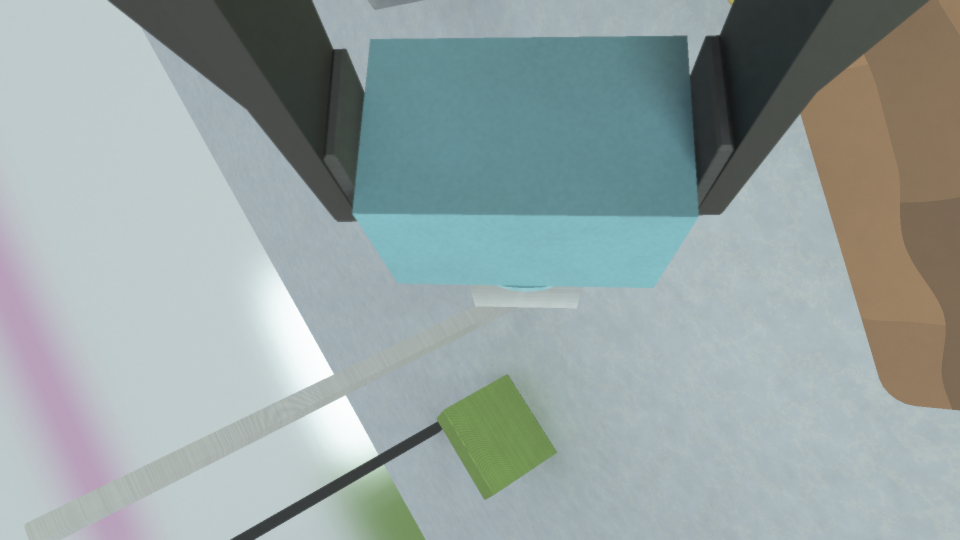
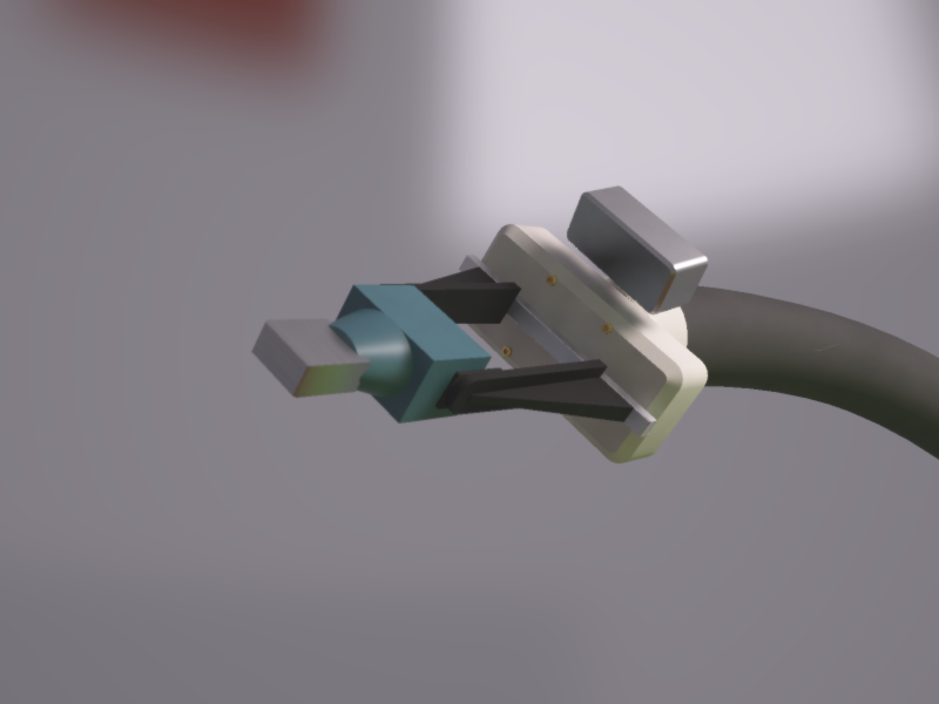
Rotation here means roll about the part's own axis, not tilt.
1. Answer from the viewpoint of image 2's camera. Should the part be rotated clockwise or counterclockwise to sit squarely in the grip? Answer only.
clockwise
